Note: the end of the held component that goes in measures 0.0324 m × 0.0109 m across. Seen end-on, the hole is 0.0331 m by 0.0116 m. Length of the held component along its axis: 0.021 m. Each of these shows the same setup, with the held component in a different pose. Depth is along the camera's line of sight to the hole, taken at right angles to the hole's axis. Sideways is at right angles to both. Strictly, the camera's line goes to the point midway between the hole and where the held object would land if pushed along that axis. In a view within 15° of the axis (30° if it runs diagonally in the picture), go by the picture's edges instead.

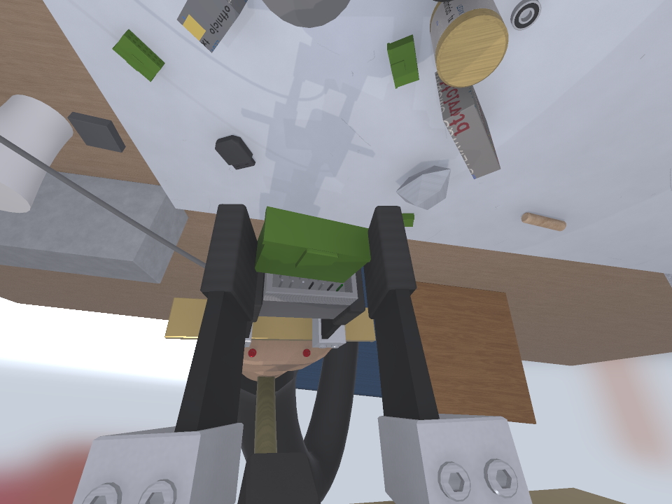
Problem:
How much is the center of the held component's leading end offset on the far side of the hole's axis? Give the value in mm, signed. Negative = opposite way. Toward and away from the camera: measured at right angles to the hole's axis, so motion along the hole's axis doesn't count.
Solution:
-5.1
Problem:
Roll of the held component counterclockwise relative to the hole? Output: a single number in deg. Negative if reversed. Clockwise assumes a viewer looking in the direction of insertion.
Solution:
-1
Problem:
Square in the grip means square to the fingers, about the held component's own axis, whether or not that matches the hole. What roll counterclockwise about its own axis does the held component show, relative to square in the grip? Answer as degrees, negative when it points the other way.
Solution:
0
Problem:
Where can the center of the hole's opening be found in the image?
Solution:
(314, 276)
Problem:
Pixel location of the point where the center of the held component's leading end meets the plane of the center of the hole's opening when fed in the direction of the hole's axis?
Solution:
(293, 278)
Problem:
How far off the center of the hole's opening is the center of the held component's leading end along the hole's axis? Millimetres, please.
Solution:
13.0 mm

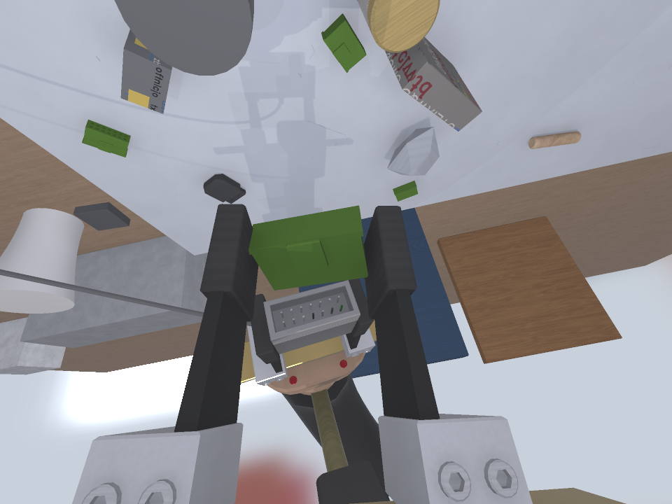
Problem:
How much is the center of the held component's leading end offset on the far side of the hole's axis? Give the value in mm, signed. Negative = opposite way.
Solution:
5.0
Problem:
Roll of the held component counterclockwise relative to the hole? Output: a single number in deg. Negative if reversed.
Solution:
-15
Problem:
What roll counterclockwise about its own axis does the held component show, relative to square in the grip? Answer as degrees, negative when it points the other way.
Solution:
-2
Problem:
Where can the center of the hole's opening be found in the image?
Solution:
(312, 307)
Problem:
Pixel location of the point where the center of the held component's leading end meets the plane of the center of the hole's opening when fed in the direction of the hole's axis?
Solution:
(319, 296)
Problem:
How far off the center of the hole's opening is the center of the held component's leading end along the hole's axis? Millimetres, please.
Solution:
24.6 mm

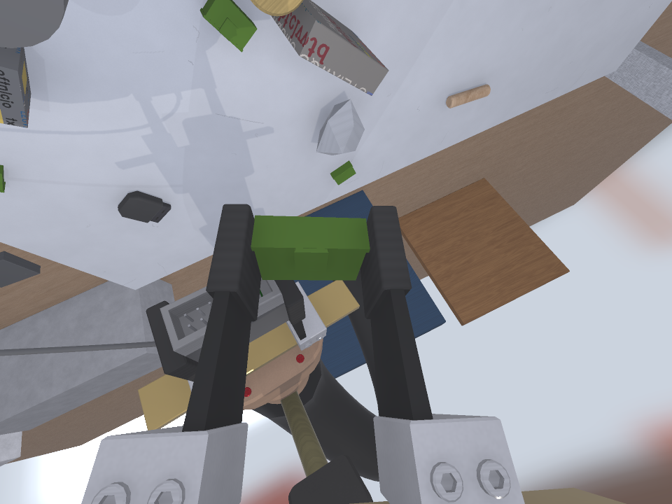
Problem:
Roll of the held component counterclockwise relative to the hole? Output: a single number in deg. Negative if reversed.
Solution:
-30
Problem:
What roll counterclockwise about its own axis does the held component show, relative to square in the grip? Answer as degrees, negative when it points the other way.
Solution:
0
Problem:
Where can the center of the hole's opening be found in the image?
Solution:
(222, 300)
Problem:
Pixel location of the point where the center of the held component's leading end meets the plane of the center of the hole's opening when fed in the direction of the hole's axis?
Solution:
(310, 272)
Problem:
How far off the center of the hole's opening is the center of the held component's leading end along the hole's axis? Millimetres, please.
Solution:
4.7 mm
